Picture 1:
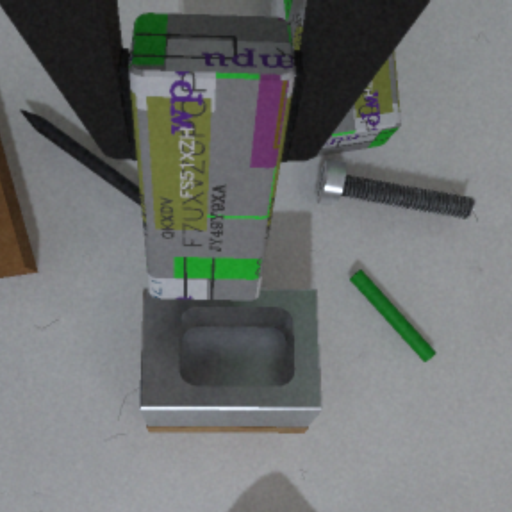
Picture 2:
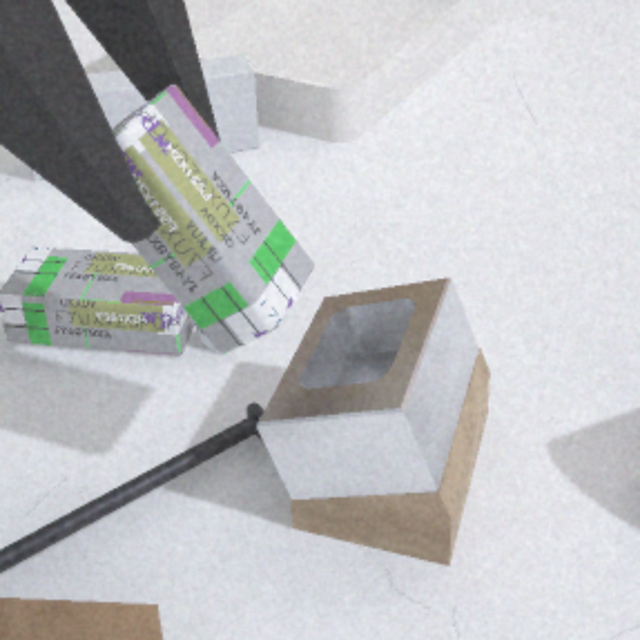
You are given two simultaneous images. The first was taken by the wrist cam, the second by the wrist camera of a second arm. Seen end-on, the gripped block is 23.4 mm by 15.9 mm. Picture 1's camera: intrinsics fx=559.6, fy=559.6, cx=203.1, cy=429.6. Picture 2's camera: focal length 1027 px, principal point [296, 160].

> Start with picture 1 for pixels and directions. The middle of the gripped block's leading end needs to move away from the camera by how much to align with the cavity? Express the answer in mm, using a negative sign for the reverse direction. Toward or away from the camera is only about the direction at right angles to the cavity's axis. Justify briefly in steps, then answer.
Picture 1: tip at [204, 272], cavity at [236, 345]
Picture 2: tip at [269, 309], cavity at [358, 341]
Let g be the gap along the axis, d the offset away from picture 1's camera, and s the offset to the right in picture 1
s ≈ -8.6 mm
In picture 1 it looks 14.4 mm out along the axis: 0.35 g + 0.93 d + 0.08 s = 14.4
In picture 2 it looks 12.7 mm out along the axis: 0.86 g + 0.28 d + 0.42 s = 12.7
Solving: g = 15.6 mm, d = 10.4 mm
Answer: -10.4
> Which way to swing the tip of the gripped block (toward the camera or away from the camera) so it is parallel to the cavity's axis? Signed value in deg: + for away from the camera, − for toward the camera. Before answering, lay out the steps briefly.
If it were straight, the gripped block would be seen about 27° from end-on
It's seen about 44° from end-on
Its rear end leans 44 - 27 = 17° away from the camera, so its tip points toward the camera
Answer: 17
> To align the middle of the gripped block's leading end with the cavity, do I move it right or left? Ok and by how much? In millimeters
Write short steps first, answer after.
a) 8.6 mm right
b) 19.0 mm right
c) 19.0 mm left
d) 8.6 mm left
Tip at [204, 272], cavity at [236, 345]
Gap along the axis ≈ 15.6 mm
Pushed straight in, it lands at [204, 303]
Its miss has a component of 35.5 px left
Scale that way ≈ 4.13 px/mm
Offset = 35.5 / 4.13 = 8.6 mm
Answer: a
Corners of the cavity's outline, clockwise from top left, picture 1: [180, 306], [293, 307], [295, 386], [178, 385]
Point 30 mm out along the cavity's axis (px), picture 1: [246, 289]
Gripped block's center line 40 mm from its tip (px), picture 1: [211, 85]
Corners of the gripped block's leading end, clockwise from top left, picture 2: [263, 291], [316, 264], [276, 329], [221, 355]
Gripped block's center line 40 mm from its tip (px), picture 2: [143, 149]
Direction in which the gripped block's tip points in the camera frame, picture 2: [0.60, 0.78, 0.18]
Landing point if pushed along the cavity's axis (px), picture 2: [299, 372]
